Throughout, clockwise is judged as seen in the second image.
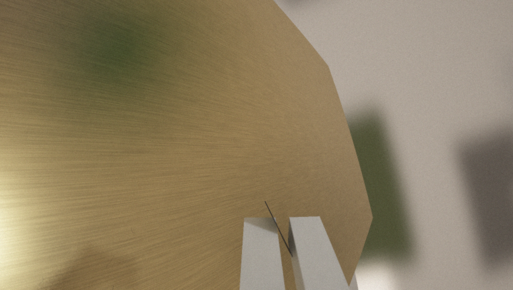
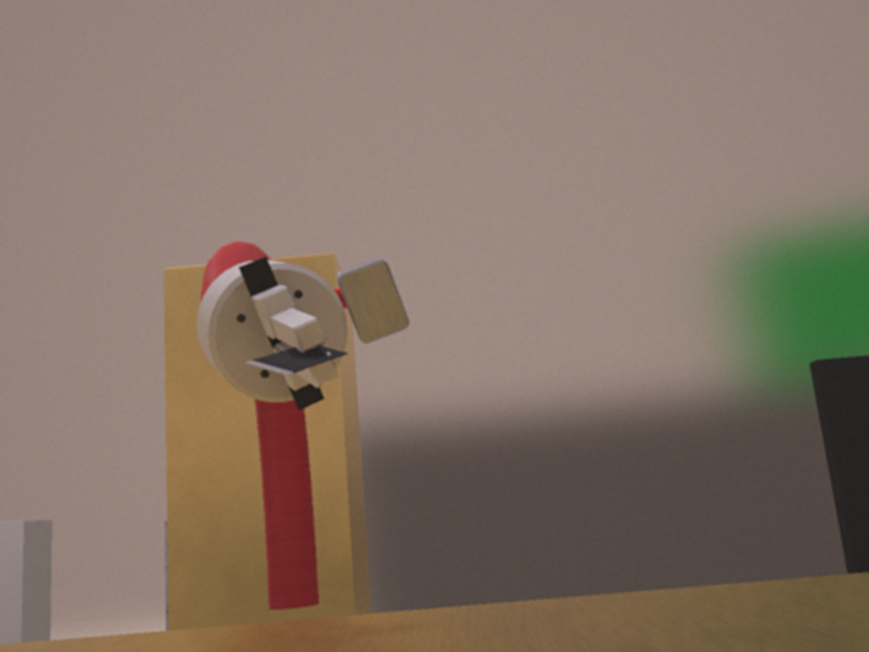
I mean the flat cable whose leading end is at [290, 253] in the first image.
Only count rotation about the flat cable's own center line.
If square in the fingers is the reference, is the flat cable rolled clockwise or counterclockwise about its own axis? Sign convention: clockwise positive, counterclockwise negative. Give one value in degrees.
22.9
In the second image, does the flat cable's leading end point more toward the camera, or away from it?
Toward
